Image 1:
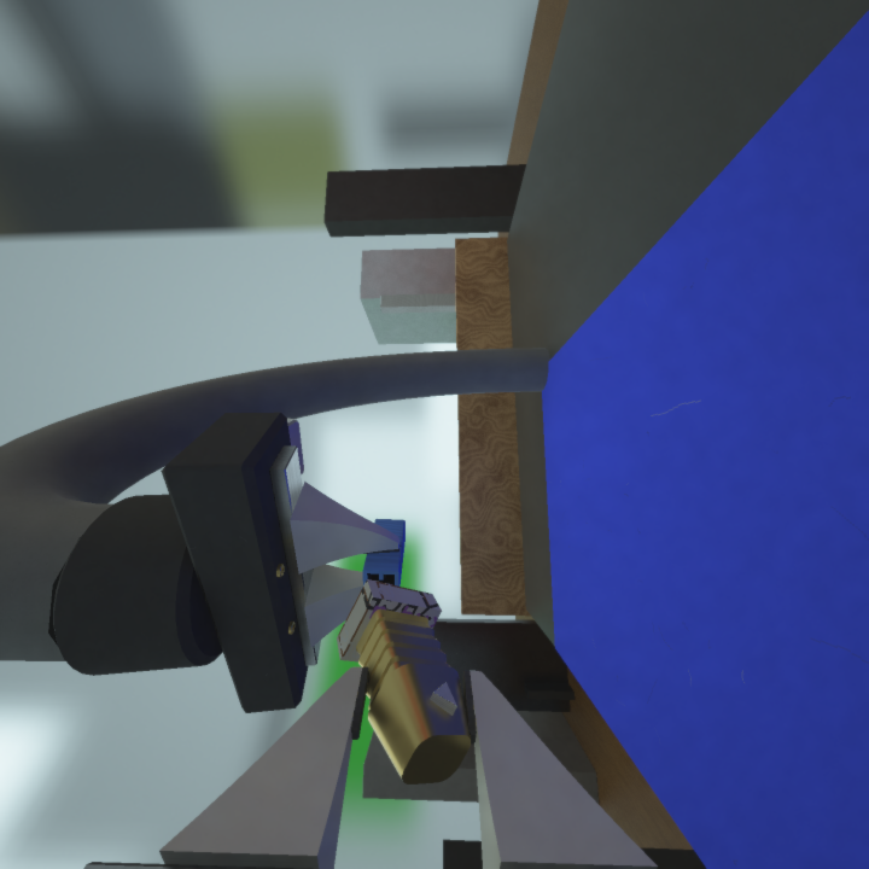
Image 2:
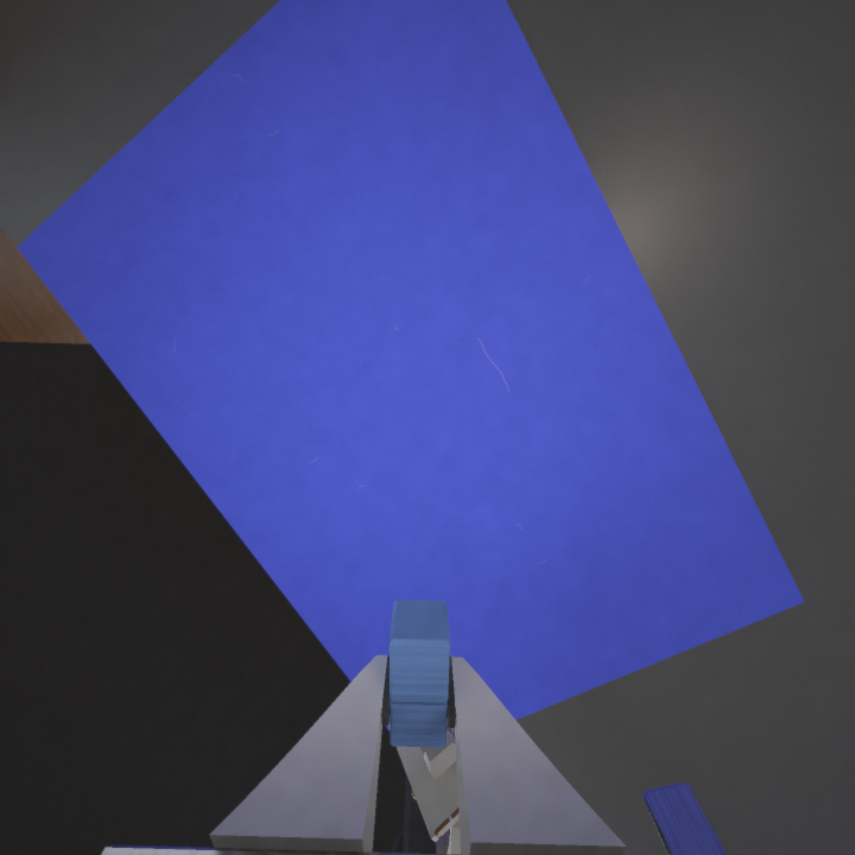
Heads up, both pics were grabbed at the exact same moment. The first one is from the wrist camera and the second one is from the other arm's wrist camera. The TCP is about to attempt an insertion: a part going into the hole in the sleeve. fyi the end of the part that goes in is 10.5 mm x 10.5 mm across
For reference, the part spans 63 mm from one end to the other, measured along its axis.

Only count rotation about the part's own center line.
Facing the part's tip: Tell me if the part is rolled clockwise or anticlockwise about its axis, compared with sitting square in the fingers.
Anticlockwise
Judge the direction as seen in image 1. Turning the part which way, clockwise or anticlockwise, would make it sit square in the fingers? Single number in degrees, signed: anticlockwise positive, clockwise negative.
+27.1
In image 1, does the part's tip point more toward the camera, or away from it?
Away
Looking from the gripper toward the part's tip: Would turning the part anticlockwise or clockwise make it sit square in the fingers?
Anticlockwise
